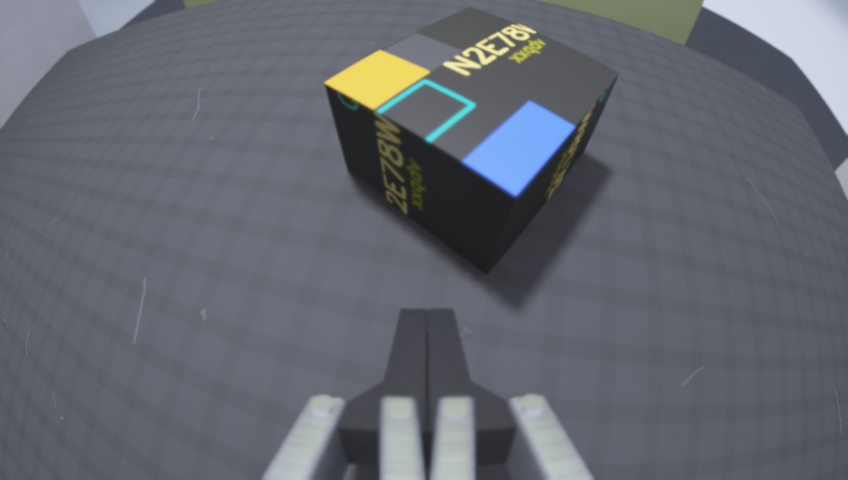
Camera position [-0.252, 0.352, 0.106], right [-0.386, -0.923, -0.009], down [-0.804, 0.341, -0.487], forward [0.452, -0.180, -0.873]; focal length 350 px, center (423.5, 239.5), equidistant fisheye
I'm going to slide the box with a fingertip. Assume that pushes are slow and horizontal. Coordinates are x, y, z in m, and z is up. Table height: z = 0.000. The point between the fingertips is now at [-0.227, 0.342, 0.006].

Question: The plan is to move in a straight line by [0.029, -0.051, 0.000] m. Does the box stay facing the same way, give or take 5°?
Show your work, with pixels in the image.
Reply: The push goes from [427, 328] to [524, 198].
In the image, it goes mostly up.
The center of mass is at [480, 118]. Projected to the push's height, it's at [475, 148].
The push's line passes right of the center of mass.
Pushing up, right of the center of mass, turns it counterclockwise.
Answer: No.
